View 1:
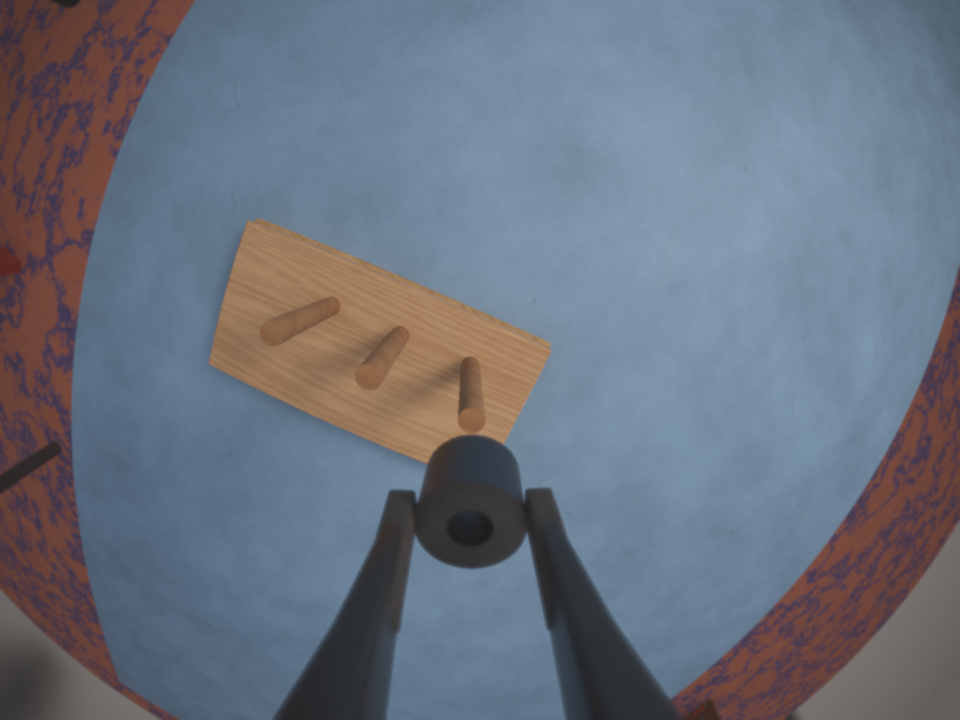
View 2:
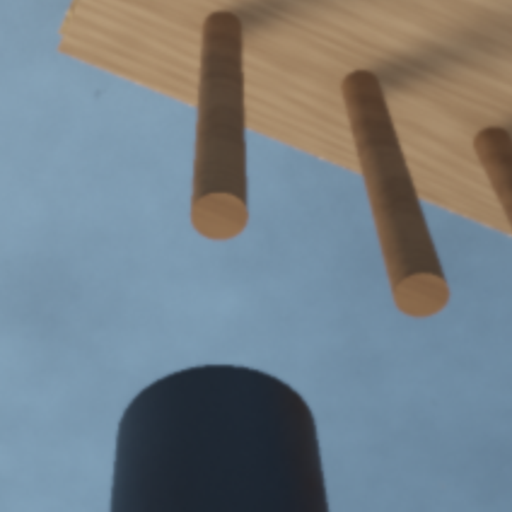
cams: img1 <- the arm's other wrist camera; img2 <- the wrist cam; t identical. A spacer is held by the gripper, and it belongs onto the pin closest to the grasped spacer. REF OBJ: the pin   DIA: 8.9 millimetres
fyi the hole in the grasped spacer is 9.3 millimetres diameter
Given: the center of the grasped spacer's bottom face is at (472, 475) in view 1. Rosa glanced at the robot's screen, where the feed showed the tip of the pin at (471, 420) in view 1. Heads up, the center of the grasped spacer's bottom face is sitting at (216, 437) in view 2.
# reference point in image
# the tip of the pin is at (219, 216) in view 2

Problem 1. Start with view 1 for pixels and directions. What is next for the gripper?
Tilt the spacer's tail end 2° right, pivoting on its leading end. Shift the spacer 1 mm away from the camera. Then push it straight on.
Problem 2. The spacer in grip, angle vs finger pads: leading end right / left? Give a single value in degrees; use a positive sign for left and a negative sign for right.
-2
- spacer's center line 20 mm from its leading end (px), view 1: (470, 527)
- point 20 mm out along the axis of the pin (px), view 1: (472, 449)
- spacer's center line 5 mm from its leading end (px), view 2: (218, 481)
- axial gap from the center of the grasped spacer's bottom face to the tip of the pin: 35 mm
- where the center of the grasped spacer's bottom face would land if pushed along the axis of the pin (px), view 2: (219, 222)
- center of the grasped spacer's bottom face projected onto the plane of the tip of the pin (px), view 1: (471, 417)
